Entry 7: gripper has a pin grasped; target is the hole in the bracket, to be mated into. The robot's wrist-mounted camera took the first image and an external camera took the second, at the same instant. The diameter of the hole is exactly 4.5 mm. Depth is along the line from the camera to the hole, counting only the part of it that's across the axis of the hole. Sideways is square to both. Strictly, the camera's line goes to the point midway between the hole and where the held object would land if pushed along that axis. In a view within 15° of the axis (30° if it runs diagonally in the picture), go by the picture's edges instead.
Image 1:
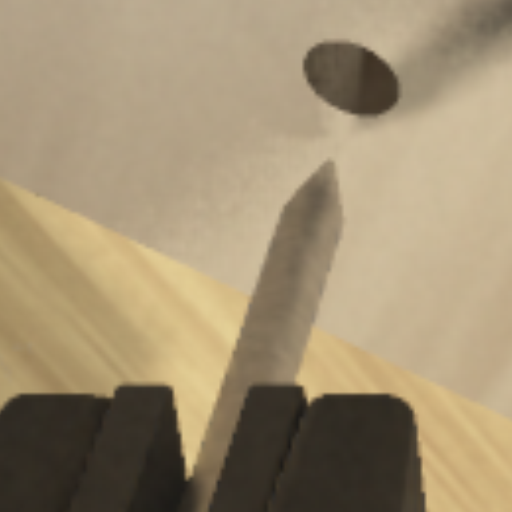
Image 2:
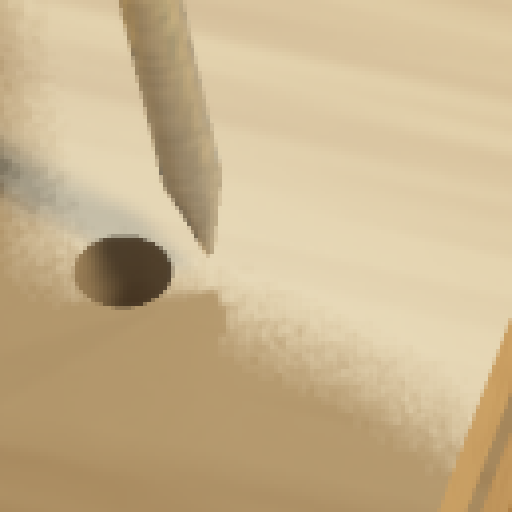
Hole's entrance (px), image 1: (351, 78)
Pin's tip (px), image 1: (330, 163)
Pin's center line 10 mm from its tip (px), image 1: (284, 306)
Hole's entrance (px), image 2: (123, 271)
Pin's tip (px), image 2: (209, 252)
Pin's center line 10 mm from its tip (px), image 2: (167, 70)
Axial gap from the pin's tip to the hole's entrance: 1.6 mm
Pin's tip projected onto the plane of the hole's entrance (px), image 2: (209, 276)
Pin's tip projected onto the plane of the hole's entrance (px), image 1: (344, 138)
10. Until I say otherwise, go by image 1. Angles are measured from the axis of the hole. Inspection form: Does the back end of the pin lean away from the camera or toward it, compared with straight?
The back end leans 14° toward the camera.
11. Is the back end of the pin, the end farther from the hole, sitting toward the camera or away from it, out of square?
Toward the camera
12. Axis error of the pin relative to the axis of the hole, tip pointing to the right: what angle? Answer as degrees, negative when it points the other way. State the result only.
-6
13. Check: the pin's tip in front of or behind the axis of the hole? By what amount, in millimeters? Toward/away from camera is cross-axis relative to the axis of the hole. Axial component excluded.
3.8 mm behind
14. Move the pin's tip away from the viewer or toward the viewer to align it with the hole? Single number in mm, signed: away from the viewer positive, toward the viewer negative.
-3.8
